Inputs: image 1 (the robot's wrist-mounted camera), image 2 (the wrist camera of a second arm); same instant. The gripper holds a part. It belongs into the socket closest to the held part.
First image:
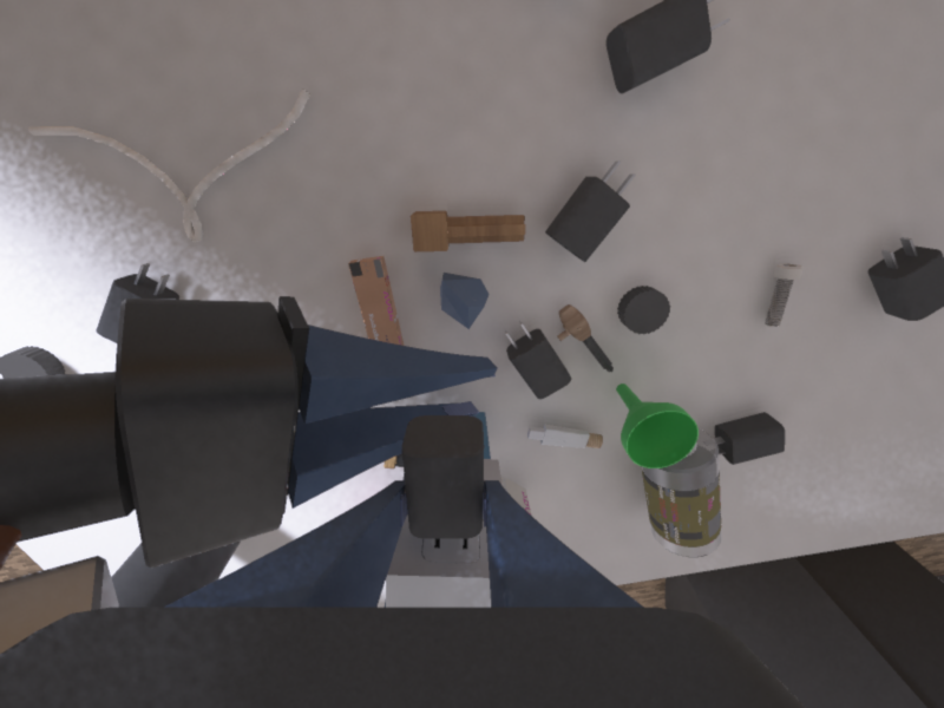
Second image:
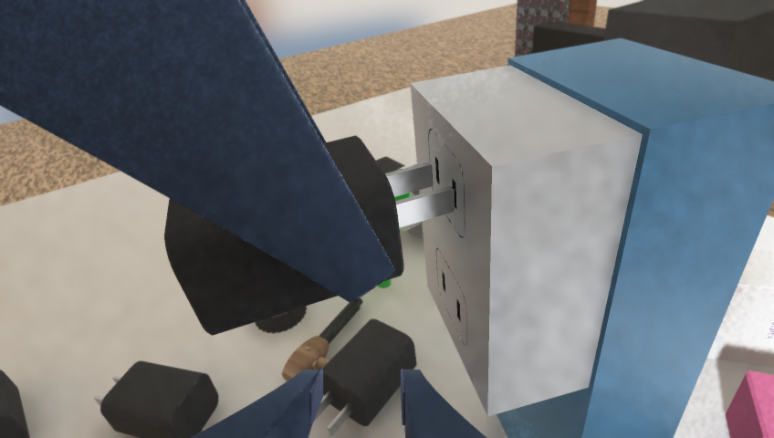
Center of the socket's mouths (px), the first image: (451, 541)
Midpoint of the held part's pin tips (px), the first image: (448, 539)
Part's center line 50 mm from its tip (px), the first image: (444, 451)
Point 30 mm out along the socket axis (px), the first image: (456, 492)
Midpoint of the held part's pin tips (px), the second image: (442, 185)
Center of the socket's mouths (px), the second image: (445, 181)
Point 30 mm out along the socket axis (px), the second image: (324, 207)
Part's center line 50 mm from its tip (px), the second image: (232, 244)
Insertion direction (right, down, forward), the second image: [0.97, -0.21, 0.13]
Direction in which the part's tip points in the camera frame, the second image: [0.94, -0.27, 0.20]
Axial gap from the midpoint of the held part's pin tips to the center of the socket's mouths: 1.4 mm
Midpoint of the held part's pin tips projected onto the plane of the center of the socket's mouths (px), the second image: (447, 184)
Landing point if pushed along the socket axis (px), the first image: (447, 541)
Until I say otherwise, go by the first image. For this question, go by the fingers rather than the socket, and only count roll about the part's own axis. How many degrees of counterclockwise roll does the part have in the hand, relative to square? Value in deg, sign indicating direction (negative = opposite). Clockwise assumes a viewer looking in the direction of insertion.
0
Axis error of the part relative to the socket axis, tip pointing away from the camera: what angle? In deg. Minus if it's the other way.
0
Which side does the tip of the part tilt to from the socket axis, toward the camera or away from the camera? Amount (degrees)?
0°
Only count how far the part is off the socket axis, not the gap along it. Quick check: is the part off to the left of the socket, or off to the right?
It's off to the left.
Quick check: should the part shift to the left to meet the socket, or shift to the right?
It should shift to the right.
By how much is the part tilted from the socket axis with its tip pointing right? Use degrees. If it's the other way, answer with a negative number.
5
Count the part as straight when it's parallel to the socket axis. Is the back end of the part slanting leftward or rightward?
It slants leftward.
